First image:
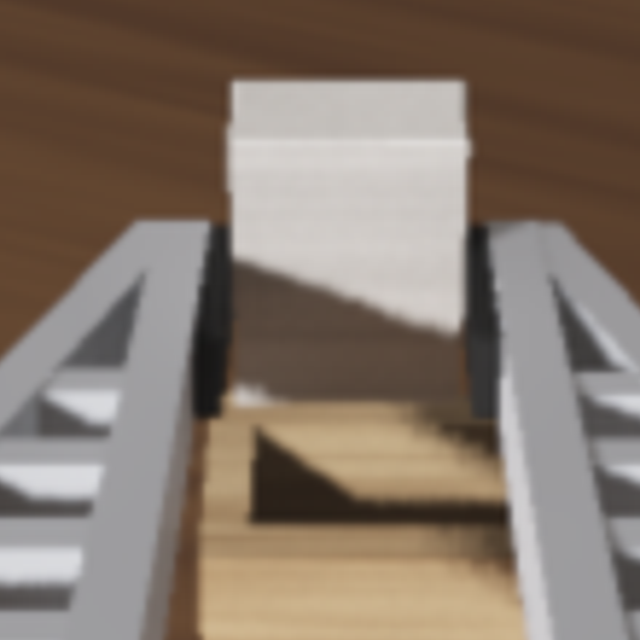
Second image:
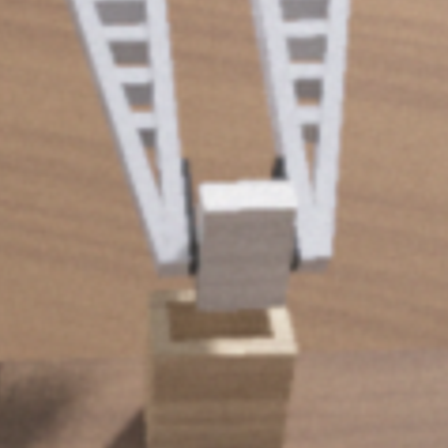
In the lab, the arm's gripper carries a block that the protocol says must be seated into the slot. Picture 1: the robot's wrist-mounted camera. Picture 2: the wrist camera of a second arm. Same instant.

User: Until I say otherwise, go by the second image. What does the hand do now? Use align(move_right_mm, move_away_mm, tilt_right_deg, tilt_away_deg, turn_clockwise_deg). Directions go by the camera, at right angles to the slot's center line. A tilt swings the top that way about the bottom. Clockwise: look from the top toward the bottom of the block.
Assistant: align(-2.7, 1.4, 0, 0, 0)
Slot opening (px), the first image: (383, 474)
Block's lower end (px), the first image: (347, 373)
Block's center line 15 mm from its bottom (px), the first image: (348, 186)
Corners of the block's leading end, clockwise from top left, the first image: (240, 340), (454, 341), (457, 406), (236, 405)
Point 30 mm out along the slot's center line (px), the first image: (389, 98)
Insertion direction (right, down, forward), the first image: [-0.02, 0.83, 0.56]
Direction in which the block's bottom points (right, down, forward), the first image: [-0.02, 0.83, 0.56]
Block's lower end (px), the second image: (238, 296)
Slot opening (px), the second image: (219, 320)
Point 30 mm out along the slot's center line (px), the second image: (231, 176)
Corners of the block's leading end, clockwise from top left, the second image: (193, 284), (278, 282), (284, 308), (197, 311)
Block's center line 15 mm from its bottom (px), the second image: (245, 224)
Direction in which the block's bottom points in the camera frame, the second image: [0.01, 0.80, 0.60]
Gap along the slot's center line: 7 mm
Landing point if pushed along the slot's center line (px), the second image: (235, 327)
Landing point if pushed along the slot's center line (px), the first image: (346, 453)
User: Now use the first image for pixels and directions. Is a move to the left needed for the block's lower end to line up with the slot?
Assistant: No
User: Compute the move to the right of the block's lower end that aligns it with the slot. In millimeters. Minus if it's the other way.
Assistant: 2
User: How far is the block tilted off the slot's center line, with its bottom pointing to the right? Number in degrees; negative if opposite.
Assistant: 0.0
